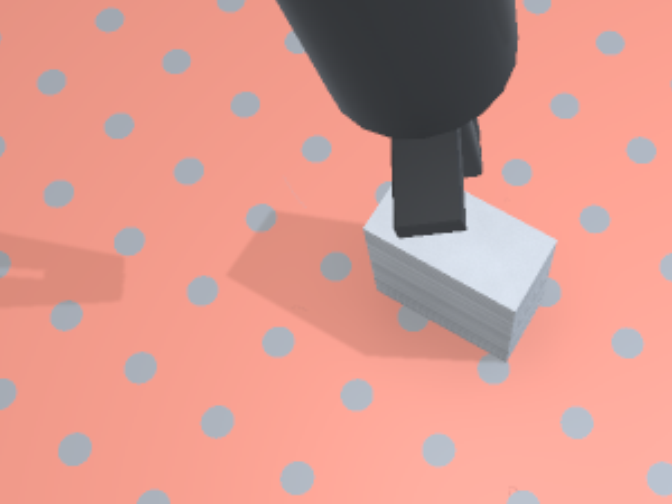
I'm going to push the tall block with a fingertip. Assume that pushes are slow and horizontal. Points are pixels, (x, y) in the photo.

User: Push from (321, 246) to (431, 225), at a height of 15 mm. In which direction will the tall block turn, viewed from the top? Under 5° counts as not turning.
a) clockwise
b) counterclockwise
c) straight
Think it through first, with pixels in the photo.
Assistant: In the photo, it goes mostly right.
The center of mass is at (459, 267). Projected to the push's height, it's at (459, 284).
The push's line passes above the center of mass.
Pushing right, above the center of mass, turns it clockwise.
Answer: a
